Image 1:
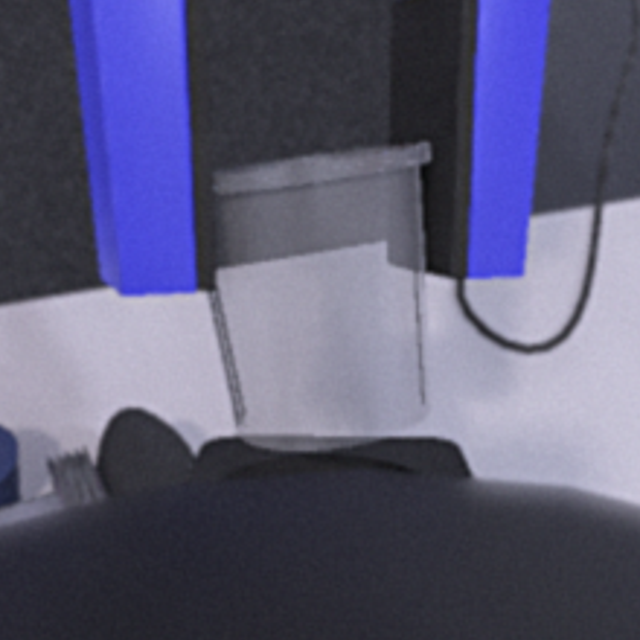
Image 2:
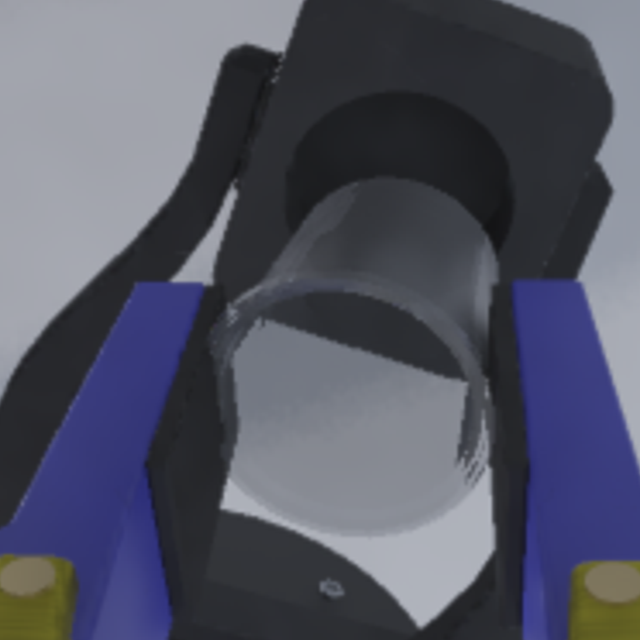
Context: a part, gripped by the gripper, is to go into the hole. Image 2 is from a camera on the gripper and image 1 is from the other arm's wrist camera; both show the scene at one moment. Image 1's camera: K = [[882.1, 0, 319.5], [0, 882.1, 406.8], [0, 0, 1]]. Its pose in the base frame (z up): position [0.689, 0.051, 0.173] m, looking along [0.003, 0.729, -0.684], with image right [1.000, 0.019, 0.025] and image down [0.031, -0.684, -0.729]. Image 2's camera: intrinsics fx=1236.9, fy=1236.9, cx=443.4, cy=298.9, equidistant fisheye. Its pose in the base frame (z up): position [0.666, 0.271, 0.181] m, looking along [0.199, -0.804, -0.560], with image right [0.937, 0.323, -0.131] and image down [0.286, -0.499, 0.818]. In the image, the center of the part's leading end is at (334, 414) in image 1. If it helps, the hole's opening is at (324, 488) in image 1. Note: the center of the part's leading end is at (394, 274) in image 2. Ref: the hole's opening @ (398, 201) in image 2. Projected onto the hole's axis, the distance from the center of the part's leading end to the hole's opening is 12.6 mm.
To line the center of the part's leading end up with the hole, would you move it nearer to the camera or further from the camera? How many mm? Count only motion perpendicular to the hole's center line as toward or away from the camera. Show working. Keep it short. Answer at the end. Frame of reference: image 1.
Image 1: leading end at (334, 414), hole at (324, 488)
Image 2: leading end at (394, 274), hole at (398, 201)
Let g be the gap along the axis, d the offset away from image 1's camera, and s the offset to the right in image 1
s ≈ 1.4 mm
In image 1 it looks 10.2 mm out along the axis: 0.94 g + 0.35 d = 10.2
In image 2 it looks 9.6 mm out along the axis: 0.41 g - 0.88 d + 0.25 s = 9.6
Solving: g = 12.6 mm, d = -4.6 mm
Answer: further, 4.6 mm

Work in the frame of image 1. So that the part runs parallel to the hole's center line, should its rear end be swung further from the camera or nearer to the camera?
further
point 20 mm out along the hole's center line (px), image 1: (324, 356)
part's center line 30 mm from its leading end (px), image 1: (303, 196)
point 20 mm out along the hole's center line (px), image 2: (394, 267)
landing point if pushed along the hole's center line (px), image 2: (397, 232)
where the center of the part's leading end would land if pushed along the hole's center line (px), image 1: (334, 499)

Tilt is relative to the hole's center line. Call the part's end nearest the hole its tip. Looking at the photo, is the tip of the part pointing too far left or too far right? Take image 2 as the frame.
It's pointing too far right.

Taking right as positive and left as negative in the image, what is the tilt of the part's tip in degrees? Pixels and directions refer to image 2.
8°
